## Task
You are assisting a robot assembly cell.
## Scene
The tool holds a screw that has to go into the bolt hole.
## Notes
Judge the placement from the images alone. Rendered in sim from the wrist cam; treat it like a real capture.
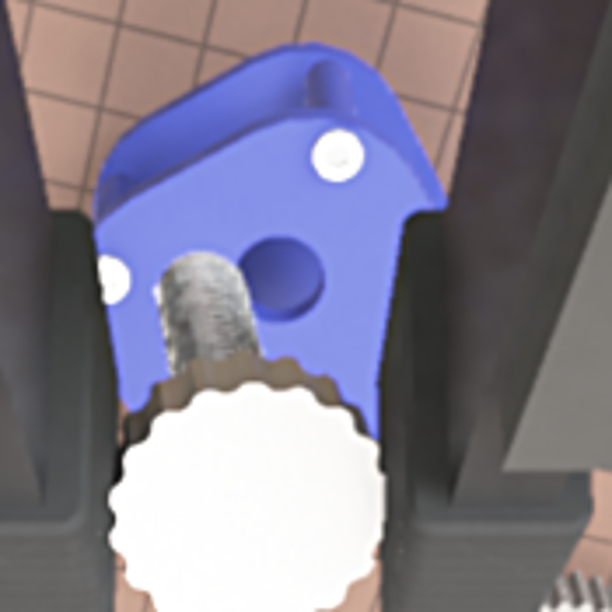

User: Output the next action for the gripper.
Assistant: Tilt the screw's back end 6 deg left, pivoting on its tip. Move the screw 7.4 mm right and 8.6 mm to the far side. Then guide it straight in.

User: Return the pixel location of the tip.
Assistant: (199, 292)

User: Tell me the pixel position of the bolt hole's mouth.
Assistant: (279, 280)

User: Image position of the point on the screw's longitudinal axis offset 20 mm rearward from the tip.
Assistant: (222, 387)

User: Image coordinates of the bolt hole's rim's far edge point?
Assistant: (278, 323)

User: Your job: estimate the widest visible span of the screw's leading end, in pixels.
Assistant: 88

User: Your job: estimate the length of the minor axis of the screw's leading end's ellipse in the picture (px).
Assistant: 83

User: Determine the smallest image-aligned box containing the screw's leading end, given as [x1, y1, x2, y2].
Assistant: [155, 250, 243, 333]

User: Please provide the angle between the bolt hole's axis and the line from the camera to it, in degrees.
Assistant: 21

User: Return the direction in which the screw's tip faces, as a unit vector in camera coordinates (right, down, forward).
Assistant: [-0.11, -0.52, 0.85]

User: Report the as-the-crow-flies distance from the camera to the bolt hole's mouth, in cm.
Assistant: 19.0 cm

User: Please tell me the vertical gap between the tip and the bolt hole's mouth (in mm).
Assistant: 25.1

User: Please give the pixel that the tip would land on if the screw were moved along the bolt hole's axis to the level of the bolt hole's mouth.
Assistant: (205, 197)
